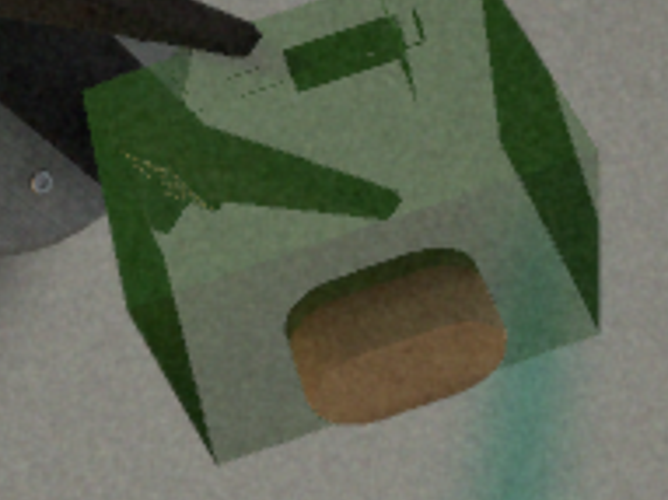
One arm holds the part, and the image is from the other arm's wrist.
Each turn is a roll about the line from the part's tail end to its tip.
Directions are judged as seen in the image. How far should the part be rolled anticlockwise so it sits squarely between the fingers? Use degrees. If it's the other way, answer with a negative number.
18

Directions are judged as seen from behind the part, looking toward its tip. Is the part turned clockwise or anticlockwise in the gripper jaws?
Anticlockwise

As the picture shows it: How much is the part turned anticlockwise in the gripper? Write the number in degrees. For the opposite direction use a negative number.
-18

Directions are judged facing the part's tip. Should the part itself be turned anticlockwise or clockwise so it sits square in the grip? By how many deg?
18° anticlockwise
